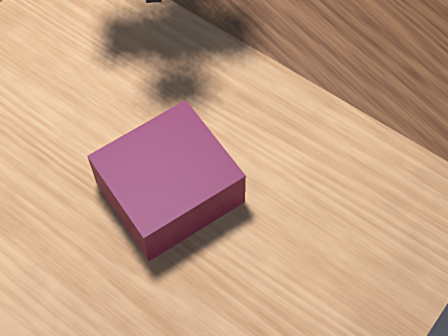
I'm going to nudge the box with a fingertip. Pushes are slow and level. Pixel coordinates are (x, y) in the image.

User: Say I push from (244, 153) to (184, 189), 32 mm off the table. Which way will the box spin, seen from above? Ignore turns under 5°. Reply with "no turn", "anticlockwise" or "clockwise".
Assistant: clockwise
